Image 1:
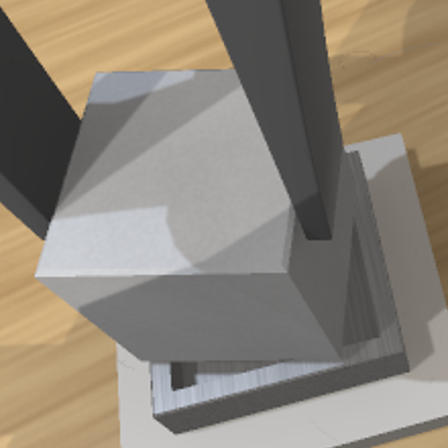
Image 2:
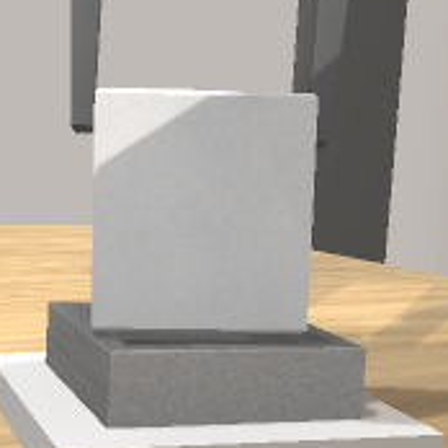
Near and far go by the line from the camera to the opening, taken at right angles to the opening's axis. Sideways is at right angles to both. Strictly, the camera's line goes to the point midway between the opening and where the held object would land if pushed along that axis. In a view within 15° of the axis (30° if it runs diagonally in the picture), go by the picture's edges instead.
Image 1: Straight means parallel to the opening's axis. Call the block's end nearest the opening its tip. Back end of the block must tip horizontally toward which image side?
Right
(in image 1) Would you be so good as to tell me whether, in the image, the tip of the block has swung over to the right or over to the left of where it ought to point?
It has swung 2° over to the right.
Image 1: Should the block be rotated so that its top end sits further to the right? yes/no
yes
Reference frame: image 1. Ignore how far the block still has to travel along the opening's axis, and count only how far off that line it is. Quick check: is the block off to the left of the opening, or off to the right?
It's off to the left.
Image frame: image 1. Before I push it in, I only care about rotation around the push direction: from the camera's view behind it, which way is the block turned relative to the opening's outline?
Clockwise
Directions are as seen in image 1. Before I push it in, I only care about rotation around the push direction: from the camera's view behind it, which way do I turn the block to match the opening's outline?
Counterclockwise
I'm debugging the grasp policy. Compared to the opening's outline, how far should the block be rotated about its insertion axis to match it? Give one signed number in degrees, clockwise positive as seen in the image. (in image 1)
-15°
